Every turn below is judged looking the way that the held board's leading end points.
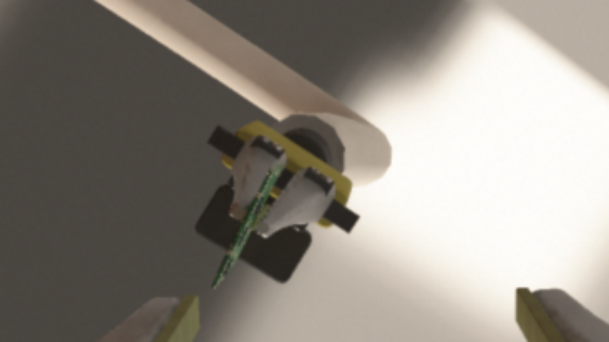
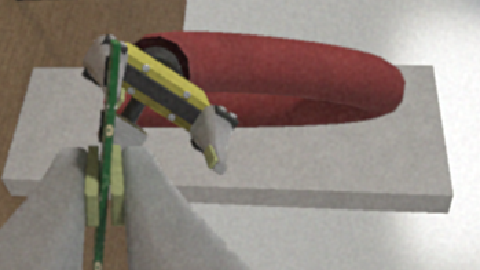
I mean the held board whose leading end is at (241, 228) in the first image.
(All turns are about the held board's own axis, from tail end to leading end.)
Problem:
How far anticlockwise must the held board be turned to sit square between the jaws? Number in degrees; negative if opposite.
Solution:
6

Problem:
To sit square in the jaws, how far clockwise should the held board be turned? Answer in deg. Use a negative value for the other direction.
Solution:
-6
